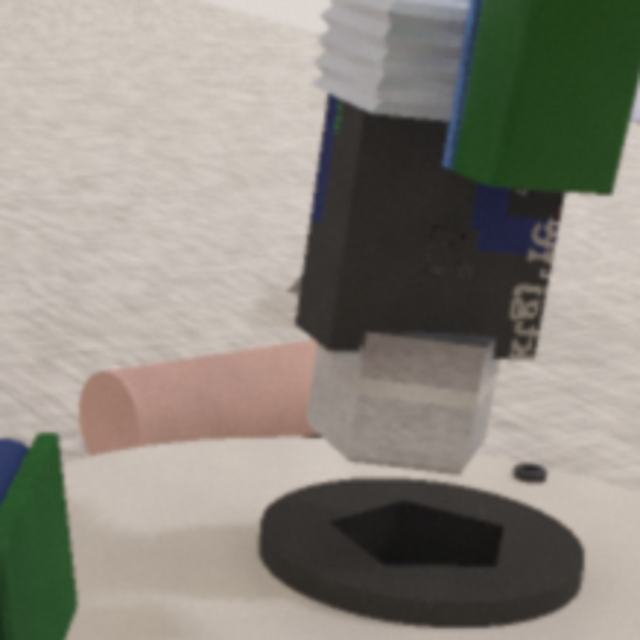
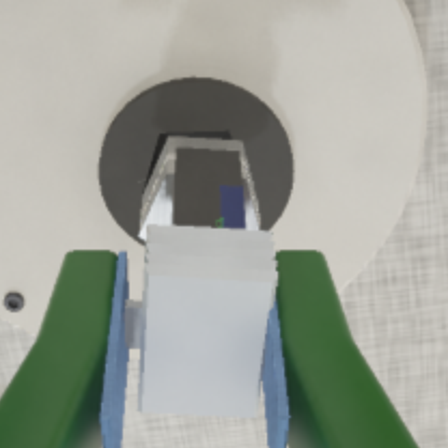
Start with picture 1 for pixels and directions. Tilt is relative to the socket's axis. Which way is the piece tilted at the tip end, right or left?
Left

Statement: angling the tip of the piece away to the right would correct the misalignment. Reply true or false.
true

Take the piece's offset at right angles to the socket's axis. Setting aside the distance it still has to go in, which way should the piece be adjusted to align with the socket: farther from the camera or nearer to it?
Farther

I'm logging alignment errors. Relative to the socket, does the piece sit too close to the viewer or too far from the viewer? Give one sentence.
It sits too close to the viewer.

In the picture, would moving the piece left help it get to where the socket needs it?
No

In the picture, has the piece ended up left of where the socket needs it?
Yes

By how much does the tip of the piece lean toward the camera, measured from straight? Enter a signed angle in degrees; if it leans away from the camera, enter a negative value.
2.2°

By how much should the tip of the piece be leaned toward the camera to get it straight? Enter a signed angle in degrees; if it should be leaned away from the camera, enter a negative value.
-2.2°

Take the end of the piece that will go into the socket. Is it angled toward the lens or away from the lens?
Toward the lens
